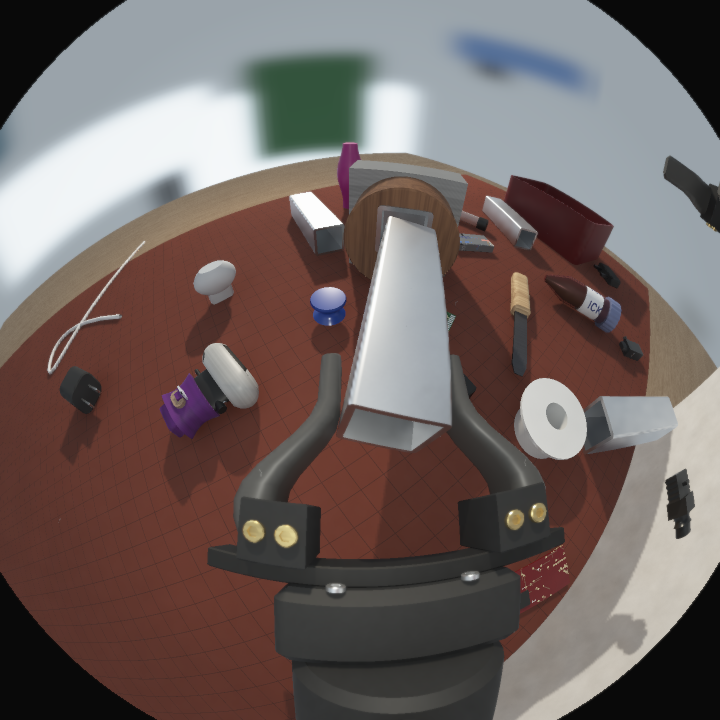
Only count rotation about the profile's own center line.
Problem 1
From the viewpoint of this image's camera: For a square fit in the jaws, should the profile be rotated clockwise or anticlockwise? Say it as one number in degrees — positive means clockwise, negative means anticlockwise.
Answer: -10

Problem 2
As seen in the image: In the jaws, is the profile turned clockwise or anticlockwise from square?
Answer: clockwise
